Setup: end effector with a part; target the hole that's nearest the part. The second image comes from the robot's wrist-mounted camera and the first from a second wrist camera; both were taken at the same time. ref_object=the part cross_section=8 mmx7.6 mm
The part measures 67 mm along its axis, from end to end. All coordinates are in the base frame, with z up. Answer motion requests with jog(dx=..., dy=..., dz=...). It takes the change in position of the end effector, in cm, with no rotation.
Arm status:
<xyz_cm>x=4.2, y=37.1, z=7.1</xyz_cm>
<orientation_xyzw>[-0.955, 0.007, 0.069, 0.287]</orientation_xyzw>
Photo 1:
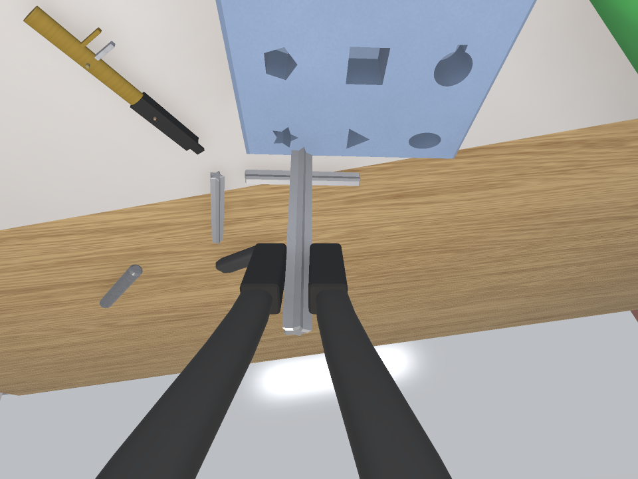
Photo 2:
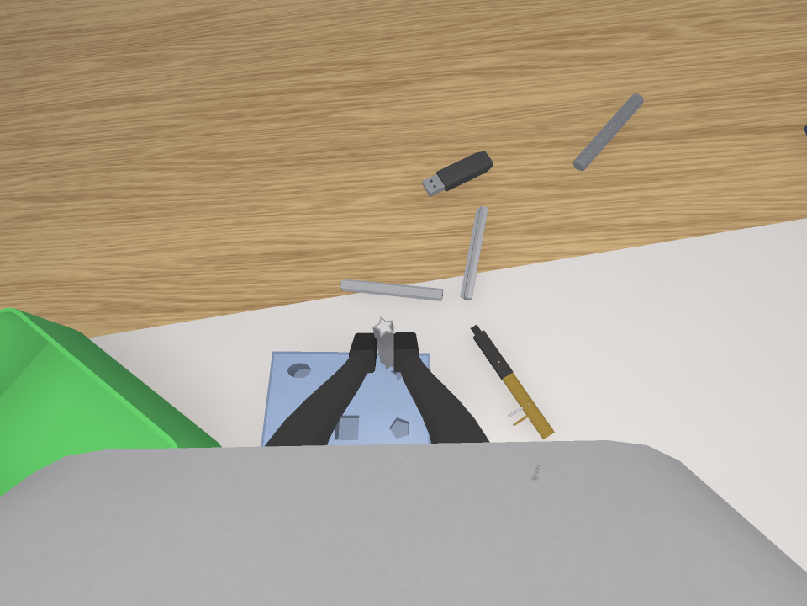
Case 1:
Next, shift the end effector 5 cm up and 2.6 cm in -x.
jog(dx=-2.6, dy=0.0, dz=5.0)
